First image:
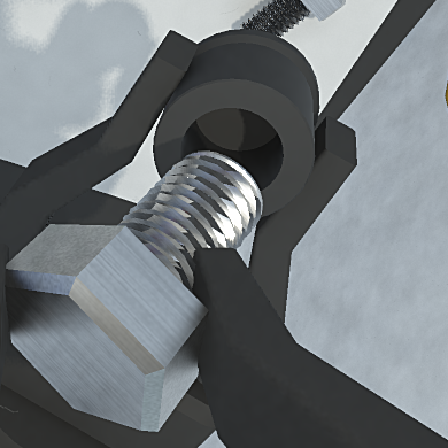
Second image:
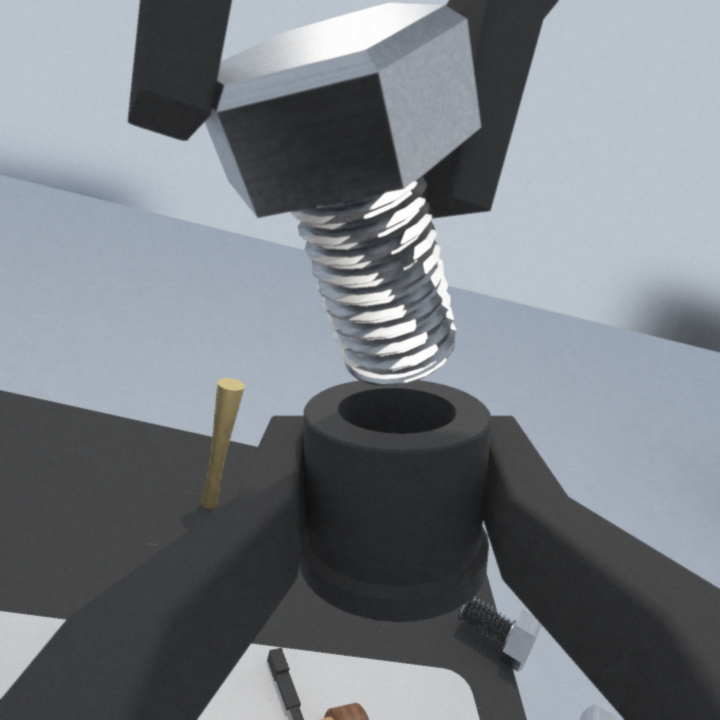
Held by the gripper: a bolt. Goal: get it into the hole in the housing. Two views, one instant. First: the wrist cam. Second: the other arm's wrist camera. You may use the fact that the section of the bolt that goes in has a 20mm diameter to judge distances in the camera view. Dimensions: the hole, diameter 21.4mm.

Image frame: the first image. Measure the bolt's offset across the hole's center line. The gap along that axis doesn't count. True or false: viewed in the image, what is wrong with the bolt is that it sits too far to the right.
False
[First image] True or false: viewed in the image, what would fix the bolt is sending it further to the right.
True
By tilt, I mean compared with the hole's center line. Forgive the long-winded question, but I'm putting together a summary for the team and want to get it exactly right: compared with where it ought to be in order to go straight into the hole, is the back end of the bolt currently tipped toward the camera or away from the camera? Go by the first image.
Away
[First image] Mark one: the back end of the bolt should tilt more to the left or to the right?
right
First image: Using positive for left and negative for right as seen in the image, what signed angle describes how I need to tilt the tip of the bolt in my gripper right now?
21°
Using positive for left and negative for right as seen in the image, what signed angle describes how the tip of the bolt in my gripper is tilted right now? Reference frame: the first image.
-21°
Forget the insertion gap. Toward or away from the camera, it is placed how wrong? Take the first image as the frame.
Too far away from the camera
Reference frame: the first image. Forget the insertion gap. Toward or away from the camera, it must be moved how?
Toward the camera
